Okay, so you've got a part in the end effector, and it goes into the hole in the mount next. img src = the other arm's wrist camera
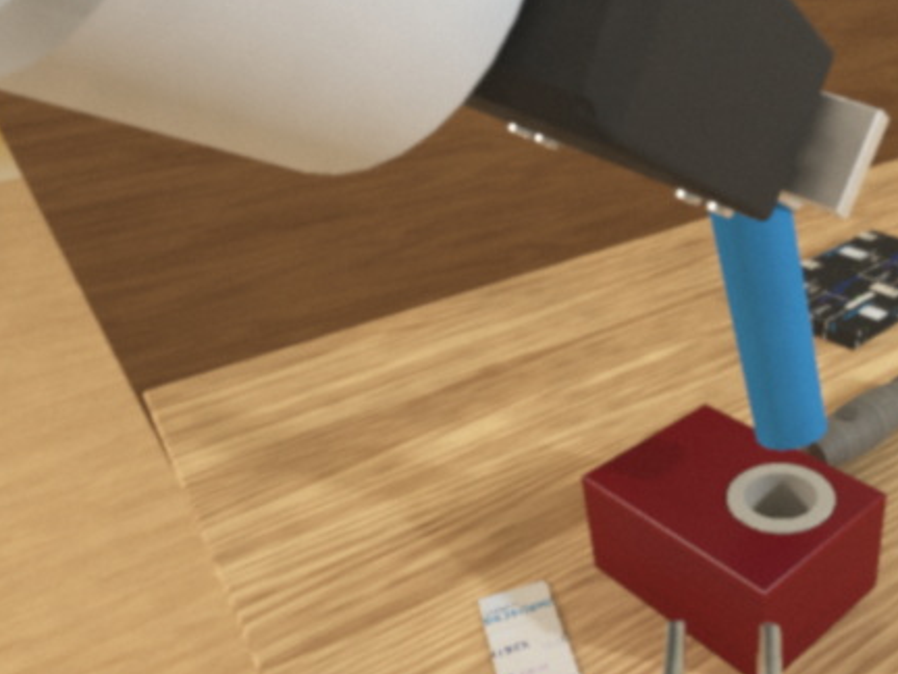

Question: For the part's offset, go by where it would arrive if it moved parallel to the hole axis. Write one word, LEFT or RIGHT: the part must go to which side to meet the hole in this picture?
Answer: LEFT

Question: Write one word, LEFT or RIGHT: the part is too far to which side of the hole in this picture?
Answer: RIGHT

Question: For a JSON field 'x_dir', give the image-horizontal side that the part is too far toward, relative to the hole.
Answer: right

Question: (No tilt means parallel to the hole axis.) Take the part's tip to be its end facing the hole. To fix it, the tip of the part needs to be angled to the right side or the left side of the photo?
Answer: It needs to be angled to the left side.

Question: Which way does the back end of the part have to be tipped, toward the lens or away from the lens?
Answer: Toward the lens

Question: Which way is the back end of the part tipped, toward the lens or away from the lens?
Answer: Away from the lens

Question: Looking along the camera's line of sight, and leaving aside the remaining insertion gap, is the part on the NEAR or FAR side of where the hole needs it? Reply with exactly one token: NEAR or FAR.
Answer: FAR
